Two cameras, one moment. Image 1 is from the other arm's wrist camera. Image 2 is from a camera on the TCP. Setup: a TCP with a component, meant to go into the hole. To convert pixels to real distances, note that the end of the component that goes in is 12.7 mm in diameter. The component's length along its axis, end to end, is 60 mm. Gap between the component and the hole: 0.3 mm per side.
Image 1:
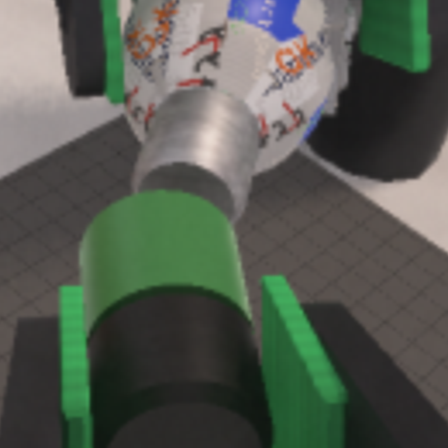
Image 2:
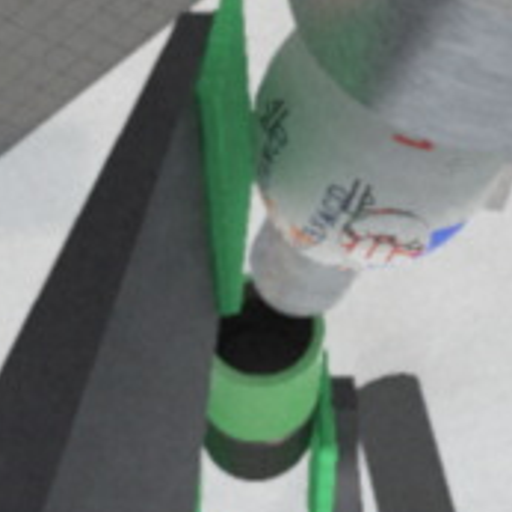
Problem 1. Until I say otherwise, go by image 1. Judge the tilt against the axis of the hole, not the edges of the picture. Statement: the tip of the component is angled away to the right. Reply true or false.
false
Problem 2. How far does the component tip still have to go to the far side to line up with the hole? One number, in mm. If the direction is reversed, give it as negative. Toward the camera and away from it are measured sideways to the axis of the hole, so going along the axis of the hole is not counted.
-1.6
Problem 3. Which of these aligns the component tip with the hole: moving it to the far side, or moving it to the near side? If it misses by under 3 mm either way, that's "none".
none
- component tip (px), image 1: (185, 202)
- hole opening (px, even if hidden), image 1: (158, 252)
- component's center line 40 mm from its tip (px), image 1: (239, 16)
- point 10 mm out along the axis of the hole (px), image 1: (150, 192)
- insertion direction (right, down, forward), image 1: [0.05, 0.64, -0.77]
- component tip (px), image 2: (294, 274)
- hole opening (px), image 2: (261, 326)
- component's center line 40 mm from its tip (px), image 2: (421, 53)
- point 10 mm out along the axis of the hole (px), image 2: (263, 281)
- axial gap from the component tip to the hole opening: 9.5 mm
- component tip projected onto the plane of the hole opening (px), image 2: (291, 317)
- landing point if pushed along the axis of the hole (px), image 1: (194, 259)
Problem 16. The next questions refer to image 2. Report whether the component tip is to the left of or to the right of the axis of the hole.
right
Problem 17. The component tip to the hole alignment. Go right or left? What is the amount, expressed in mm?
left, 3.7 mm
